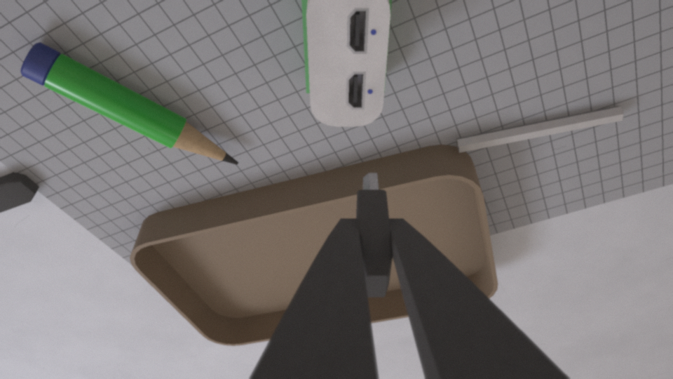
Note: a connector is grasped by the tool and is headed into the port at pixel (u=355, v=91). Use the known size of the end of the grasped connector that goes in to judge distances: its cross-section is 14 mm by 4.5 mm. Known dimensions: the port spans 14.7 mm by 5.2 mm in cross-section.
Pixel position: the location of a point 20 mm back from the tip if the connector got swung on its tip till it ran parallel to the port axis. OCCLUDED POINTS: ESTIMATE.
(372, 232)

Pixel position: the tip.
(369, 187)

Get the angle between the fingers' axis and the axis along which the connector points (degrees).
29

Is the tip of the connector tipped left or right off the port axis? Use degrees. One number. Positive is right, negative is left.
0

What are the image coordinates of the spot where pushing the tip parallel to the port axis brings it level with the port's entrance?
(364, 123)

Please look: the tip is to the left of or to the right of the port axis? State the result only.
right

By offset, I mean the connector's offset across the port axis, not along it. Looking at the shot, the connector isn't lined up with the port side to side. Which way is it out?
Right

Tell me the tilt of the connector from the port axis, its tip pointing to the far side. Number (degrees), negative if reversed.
0

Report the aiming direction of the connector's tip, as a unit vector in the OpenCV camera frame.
[0.00, -0.70, 0.71]

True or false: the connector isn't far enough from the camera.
False

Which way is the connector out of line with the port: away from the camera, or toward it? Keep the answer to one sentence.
It is out of line away from the camera.
